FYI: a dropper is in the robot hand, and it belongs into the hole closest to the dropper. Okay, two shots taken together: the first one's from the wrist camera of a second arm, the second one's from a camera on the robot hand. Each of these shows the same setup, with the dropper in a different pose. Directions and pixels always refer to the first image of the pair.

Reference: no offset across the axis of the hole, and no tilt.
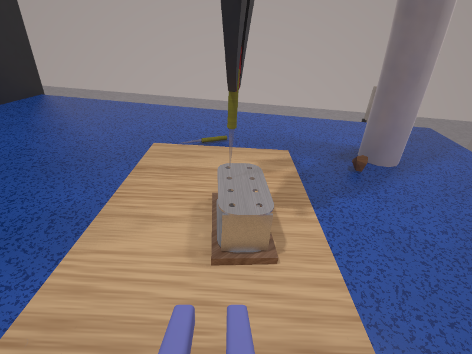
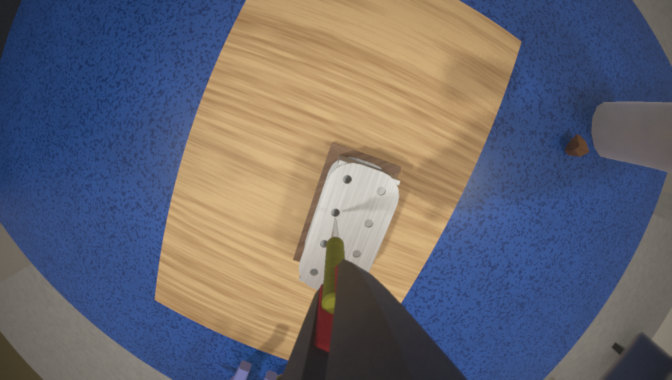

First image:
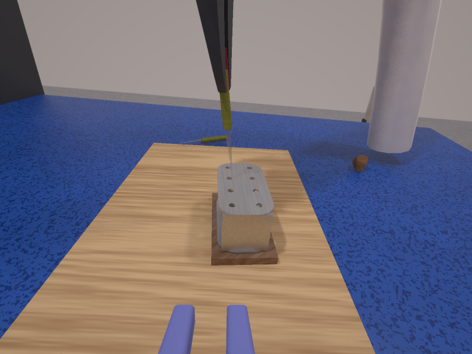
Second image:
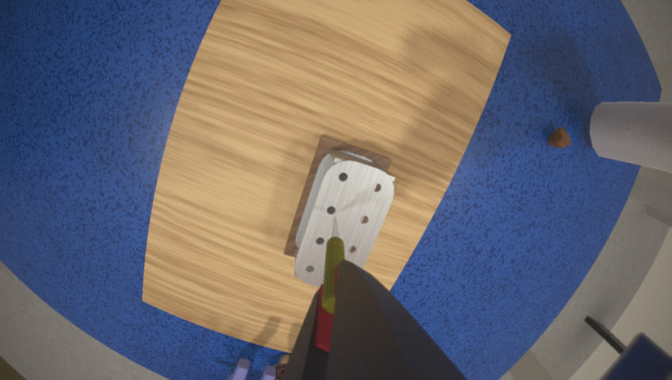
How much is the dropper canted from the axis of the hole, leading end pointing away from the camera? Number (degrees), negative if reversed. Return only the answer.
-2
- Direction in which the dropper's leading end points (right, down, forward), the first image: [0.08, 0.89, 0.45]

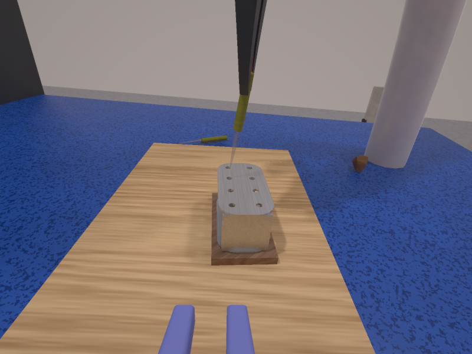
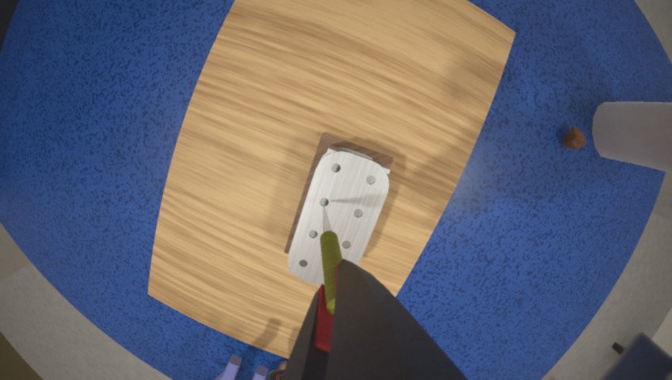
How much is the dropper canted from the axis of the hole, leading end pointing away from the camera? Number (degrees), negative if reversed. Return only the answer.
+3
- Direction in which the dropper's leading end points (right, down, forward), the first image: [-0.18, 0.83, 0.52]

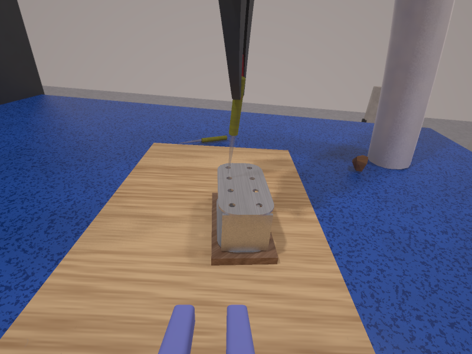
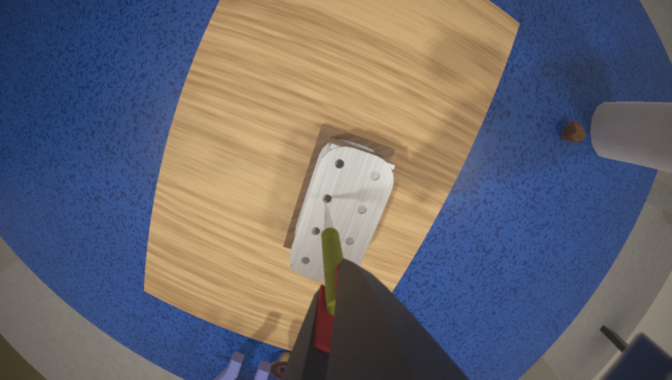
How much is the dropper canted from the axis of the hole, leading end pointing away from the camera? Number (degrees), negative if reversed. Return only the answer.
+3
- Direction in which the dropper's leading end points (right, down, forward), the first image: [-0.12, 0.84, 0.52]

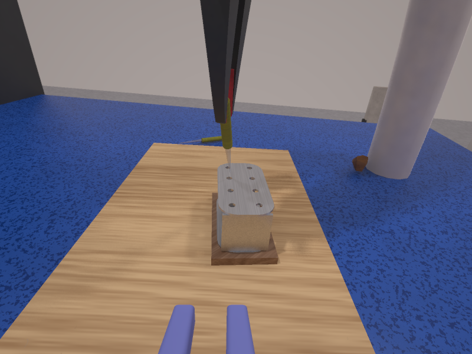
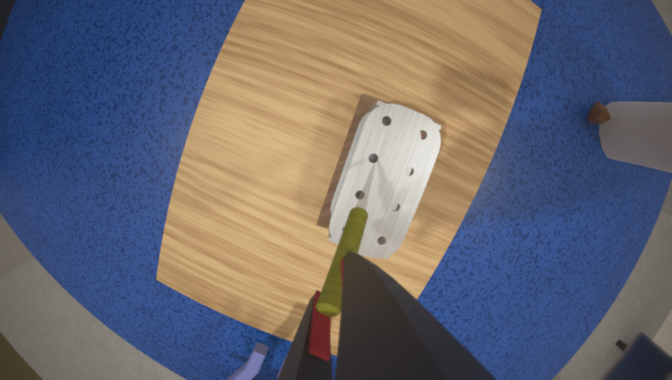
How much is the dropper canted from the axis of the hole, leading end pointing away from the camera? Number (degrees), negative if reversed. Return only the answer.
+30
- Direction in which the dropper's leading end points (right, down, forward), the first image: [0.03, 0.52, 0.85]
